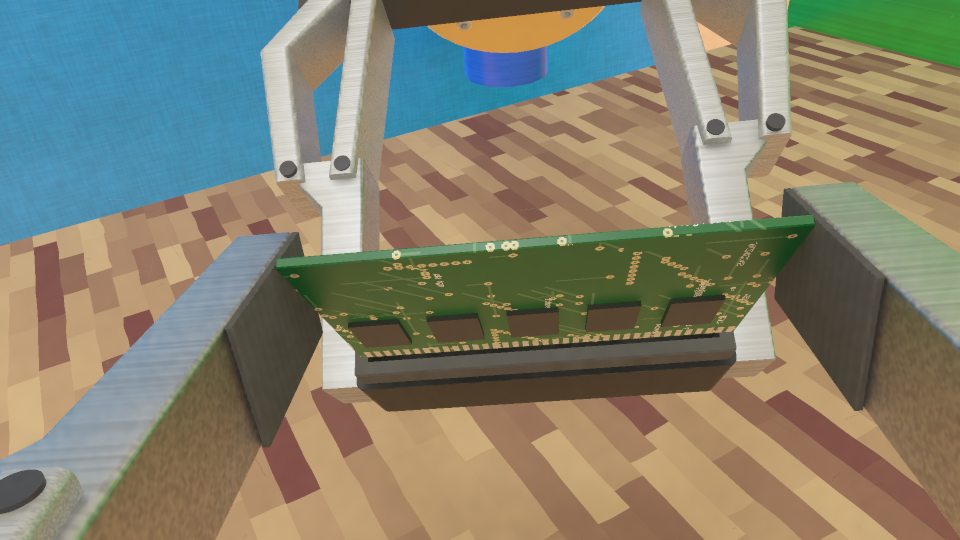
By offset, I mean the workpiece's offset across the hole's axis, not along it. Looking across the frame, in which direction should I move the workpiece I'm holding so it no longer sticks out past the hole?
To the left.
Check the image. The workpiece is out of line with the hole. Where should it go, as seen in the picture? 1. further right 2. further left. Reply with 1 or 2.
2
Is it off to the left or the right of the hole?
right
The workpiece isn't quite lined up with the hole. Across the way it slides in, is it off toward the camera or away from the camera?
toward
